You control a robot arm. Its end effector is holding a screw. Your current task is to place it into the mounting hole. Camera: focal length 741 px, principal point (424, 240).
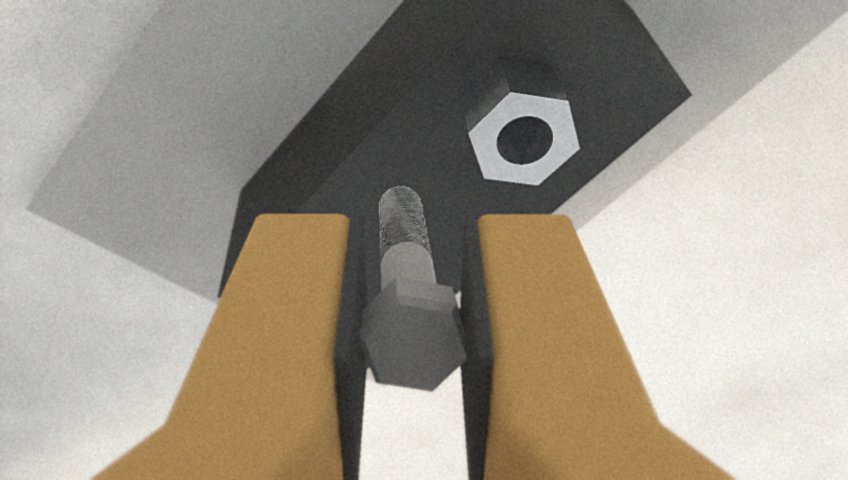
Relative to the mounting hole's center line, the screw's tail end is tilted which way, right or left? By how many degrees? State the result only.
3° right
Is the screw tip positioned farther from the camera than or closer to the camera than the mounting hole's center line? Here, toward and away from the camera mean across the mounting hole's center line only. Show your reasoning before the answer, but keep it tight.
Tip at (400, 205), mounting hole at (524, 141)
Gap along the axis ≈ 1.0 mm
Pushed straight in, it lands at (400, 201)
Its miss has a component of 37.2 px farther from the camera
Scale that way ≈ 6.07 px/mm
Offset = 37.2 / 6.07 = 6.1 mm
Final answer: farther
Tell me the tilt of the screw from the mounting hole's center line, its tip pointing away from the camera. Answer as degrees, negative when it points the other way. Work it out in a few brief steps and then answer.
If it were straight, the screw would be seen about 37° from end-on
It's seen about 20° from end-on
Its tail end leans 37 - 20 = 17° closer to the camera, so its tip points farther from the camera
Final answer: 17
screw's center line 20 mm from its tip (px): (406, 265)
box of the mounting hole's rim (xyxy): [496, 116, 553, 164]
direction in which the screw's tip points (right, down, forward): [-0.06, -0.38, 0.92]
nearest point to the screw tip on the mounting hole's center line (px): (526, 144)
